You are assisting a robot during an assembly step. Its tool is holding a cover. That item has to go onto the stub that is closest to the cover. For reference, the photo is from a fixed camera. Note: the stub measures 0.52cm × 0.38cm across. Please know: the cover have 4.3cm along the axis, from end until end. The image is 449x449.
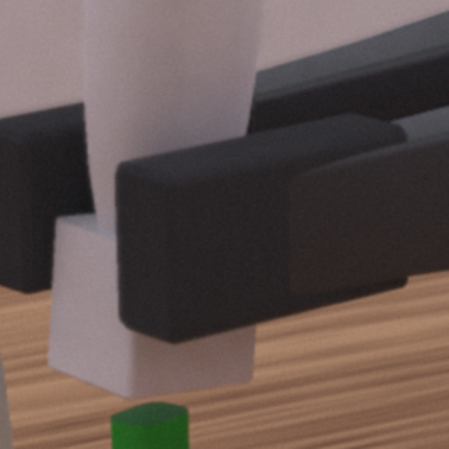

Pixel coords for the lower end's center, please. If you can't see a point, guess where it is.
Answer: x=149, y=376
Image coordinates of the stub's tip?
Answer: x=149, y=413
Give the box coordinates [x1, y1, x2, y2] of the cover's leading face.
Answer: [43, 351, 256, 402]
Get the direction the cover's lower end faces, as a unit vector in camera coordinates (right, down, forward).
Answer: [-0.05, 0.97, 0.23]
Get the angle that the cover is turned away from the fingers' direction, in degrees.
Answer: 85°
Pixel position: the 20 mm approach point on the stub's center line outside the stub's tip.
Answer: x=140, y=116
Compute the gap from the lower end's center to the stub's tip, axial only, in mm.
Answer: 3 mm
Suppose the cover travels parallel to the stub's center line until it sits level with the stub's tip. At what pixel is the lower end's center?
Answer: x=150, y=413
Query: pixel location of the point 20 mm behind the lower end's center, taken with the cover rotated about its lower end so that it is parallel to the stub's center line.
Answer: x=140, y=77
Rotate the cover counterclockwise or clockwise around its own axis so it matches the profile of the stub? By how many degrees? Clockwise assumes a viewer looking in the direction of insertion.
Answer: Counterclockwise, 11°
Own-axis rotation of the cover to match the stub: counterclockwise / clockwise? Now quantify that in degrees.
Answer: Counterclockwise, 11°
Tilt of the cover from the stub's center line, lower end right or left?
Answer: Left
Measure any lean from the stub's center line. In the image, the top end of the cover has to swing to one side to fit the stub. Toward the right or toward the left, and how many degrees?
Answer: Toward the left, 5°
